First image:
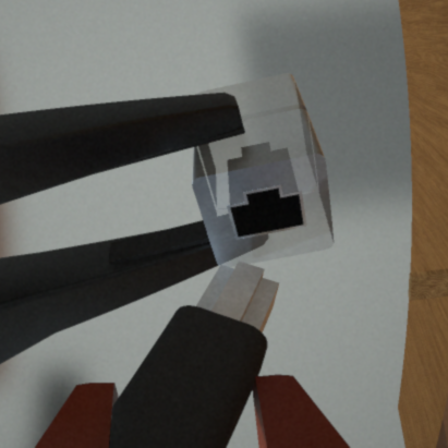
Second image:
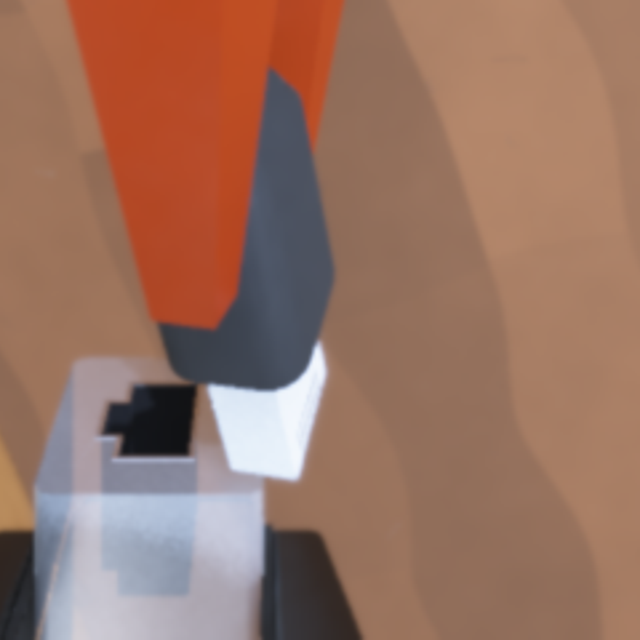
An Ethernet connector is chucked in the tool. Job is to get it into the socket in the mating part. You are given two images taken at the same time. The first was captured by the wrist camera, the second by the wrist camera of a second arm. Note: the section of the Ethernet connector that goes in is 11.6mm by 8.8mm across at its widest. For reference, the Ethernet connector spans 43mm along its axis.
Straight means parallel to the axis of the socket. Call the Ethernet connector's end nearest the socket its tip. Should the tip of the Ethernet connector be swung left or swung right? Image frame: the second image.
It should be swung left.

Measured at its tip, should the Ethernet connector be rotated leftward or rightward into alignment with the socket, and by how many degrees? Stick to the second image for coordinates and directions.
Leftward, 11°

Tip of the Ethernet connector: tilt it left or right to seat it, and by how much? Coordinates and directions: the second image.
Left by 11°

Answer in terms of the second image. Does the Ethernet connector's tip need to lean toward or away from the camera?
It needs to lean toward the camera.

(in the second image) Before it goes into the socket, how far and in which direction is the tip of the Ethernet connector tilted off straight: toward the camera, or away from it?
20° away from the camera

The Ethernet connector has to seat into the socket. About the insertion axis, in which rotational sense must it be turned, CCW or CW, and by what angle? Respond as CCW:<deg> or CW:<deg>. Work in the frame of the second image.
CCW:18

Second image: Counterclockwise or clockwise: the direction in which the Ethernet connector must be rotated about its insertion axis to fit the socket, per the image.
counterclockwise

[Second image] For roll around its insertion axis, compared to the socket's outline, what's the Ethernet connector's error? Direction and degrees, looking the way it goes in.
Clockwise 18°

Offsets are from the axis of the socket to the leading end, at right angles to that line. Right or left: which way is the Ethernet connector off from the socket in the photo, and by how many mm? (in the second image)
Right, 12.5 mm

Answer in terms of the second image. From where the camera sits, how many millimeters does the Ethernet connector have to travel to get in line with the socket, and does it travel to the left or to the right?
12.5 mm, to the left

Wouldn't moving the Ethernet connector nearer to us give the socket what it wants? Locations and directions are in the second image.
No

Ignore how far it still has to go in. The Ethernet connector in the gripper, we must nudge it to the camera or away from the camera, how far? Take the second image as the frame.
Away from the camera, 6.8 mm.
